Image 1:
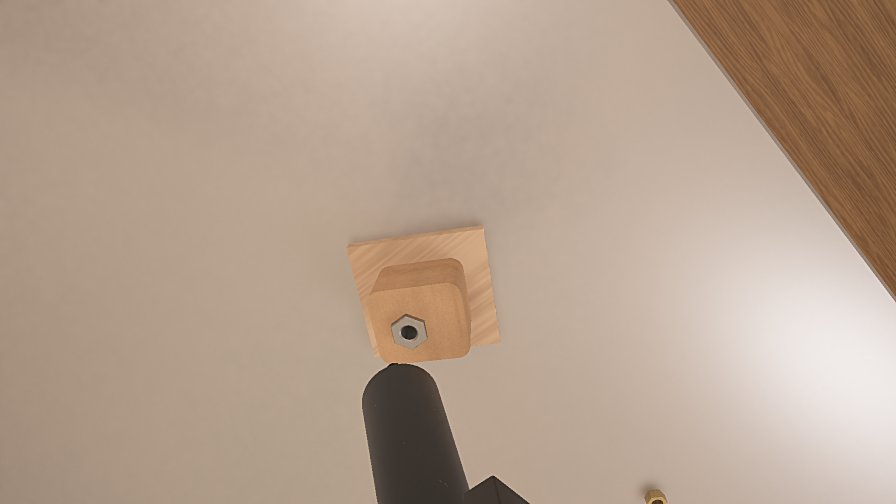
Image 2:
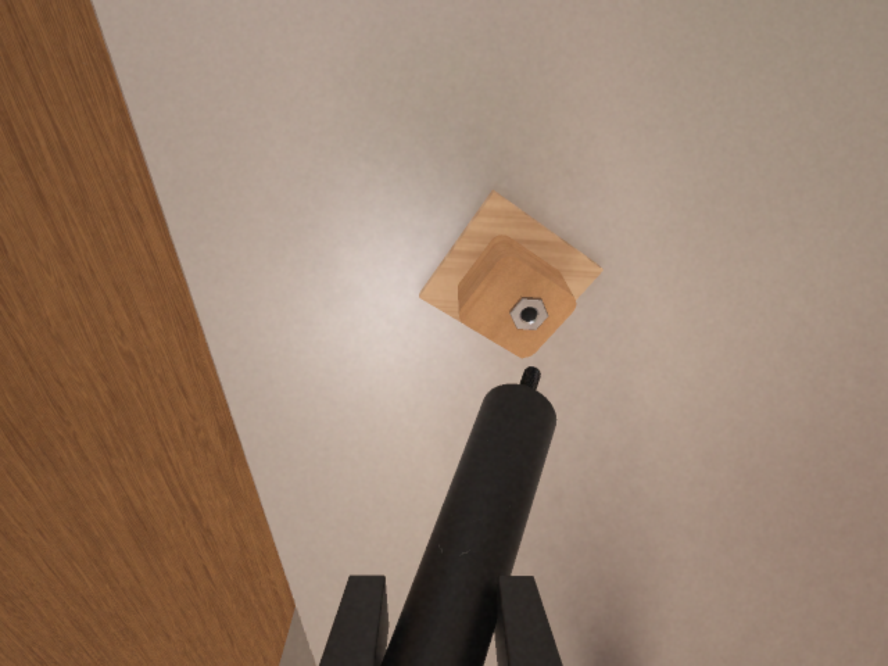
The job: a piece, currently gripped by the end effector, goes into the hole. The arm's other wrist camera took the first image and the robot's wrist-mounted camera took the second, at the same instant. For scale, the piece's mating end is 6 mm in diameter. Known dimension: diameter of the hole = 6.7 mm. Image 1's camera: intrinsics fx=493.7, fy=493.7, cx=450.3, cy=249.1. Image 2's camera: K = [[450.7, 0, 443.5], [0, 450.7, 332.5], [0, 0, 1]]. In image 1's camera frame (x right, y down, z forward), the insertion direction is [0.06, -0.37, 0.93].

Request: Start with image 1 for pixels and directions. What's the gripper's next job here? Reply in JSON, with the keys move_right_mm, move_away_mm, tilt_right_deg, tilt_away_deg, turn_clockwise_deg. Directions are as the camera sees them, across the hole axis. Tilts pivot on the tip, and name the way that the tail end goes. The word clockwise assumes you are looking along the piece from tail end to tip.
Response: {"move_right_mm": 1.8, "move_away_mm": 5.7, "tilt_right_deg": -11, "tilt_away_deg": 17, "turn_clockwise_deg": 0}
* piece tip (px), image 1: (393, 370)
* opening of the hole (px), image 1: (408, 333)
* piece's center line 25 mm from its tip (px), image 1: (401, 402)
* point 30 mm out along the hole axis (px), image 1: (397, 378)
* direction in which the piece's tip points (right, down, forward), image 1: [-0.20, -0.14, 0.97]
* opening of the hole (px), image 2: (529, 315)
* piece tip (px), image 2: (532, 373)
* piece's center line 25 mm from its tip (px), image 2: (517, 417)
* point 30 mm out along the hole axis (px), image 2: (543, 356)
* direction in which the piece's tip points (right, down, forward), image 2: [0.35, -0.47, 0.81]
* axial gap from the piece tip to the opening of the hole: 33.8 mm
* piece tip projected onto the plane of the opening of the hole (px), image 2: (519, 325)
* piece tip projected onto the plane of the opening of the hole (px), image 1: (407, 321)
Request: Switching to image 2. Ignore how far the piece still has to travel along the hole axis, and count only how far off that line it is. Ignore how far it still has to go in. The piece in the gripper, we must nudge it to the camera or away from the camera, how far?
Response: To the camera, 3.0 mm.
